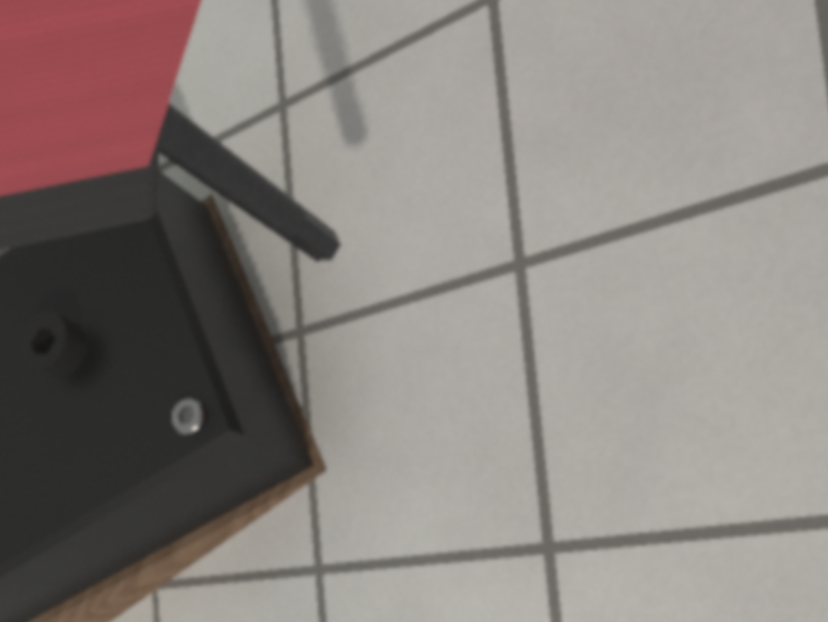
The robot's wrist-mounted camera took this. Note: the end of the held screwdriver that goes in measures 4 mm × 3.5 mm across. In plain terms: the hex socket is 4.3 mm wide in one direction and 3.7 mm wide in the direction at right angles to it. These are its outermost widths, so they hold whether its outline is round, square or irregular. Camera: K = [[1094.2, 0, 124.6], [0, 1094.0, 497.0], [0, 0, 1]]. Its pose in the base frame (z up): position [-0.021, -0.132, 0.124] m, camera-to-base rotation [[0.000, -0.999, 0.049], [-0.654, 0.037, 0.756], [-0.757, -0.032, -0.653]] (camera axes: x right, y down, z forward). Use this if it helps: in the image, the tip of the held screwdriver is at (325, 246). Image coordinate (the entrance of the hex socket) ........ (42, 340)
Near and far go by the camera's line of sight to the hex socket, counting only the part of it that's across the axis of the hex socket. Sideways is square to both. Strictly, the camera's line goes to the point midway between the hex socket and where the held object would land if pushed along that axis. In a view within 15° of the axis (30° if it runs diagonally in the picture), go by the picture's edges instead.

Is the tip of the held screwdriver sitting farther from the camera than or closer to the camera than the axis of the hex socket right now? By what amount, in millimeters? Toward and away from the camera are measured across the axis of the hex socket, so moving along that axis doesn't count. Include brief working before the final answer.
Leading end at (325, 246), hex socket at (42, 340)
Gap along the axis ≈ 3.3 mm
Pushed straight in, it lands at (337, 256)
Its miss has a component of 214.0 px closer to the camera
Scale that way ≈ 6.13 px/mm
Offset = 214.0 / 6.13 = 34.9 mm
Answer: 34.9 mm closer
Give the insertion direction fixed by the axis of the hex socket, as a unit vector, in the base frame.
[-0.12, 0.25, -0.96]
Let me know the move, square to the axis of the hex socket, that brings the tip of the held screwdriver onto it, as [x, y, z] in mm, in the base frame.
[-5.1, 42.9, 11.6]
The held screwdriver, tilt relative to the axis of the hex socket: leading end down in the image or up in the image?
Up
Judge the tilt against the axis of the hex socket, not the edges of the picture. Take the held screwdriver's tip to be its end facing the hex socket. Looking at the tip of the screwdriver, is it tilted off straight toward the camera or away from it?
Away
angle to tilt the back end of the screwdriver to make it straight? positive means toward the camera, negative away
-3°
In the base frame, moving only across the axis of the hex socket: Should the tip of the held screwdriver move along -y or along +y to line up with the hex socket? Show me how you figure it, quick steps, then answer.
Move down in the image ≈ 27.9 mm, along [-0.84, 0.49, 0.23]
Move farther from the camera ≈ 34.9 mm, along [0.53, 0.84, 0.15]
y: 27.9 × 0.49 + 34.9 × 0.84 = 43.0 mm
Answer: +y
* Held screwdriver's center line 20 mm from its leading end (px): (245, 188)
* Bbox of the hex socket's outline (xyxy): [31, 327, 53, 353]
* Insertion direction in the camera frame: [0.57, 0.16, 0.81]
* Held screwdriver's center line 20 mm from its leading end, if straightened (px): (243, 178)
